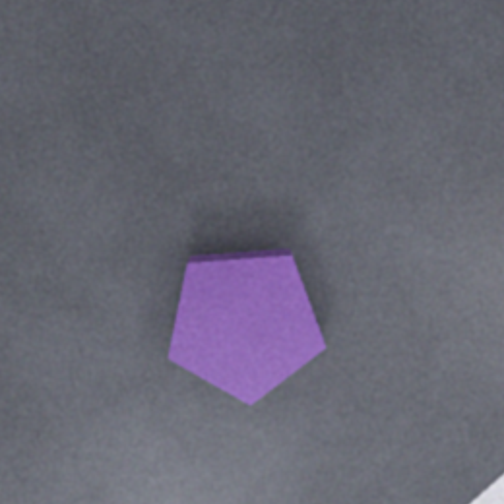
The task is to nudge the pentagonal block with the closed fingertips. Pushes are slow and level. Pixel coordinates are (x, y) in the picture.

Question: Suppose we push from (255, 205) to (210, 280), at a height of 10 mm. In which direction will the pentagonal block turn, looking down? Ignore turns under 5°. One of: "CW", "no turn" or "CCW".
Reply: CCW
